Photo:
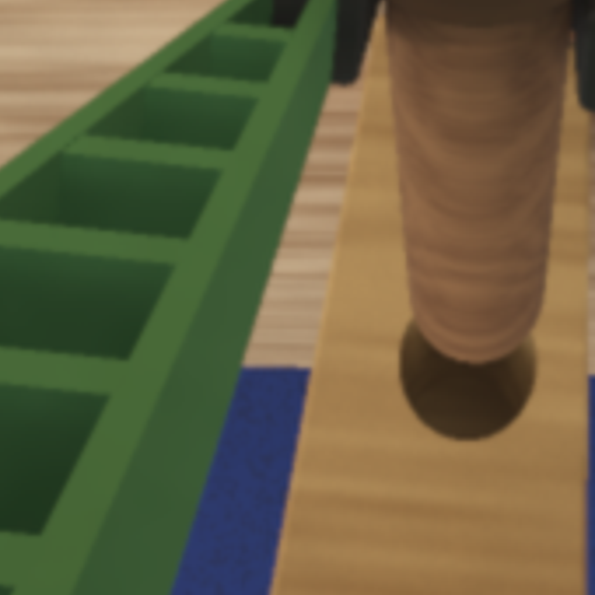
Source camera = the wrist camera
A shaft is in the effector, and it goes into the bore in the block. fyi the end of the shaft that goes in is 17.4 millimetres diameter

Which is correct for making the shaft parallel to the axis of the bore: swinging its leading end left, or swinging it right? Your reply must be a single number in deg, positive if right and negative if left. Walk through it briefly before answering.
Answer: Leading end at [477, 287]
50 mm back along its center line: [478, 87]
If it were straight, that would be at [496, 65]
The difference has a component of 16.4 px left
At about 9.88 px/mm, that's 16.4 / 9.88 = 1.7 mm
Its back end leans asin(1.7 / 50) = 2° that way, so its leading end points right
Answer: -2

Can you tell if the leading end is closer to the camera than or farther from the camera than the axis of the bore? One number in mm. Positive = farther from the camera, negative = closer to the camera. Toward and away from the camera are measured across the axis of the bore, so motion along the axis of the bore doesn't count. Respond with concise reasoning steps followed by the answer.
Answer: Leading end at [477, 287], bore at [468, 358]
Gap along the axis ≈ 36.2 mm
Pushed straight in, it lands at [467, 399]
Its miss has a component of 40.2 px closer to the camera
Scale that way ≈ 7.68 px/mm
Offset = 40.2 / 7.68 = 5.2 mm
Answer: -5.2

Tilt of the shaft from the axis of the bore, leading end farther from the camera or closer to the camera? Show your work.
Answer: Leading end at [477, 287]
50 mm back along its center line: [478, 87]
If it were straight, that would be at [496, 65]
The difference has a component of 23.6 px closer to the camera
At about 9.14 px/mm, that's 23.6 / 9.14 = 2.6 mm
Its back end leans asin(2.6 / 50) = 3° that way, so its leading end points farther from the camera
Answer: Farther
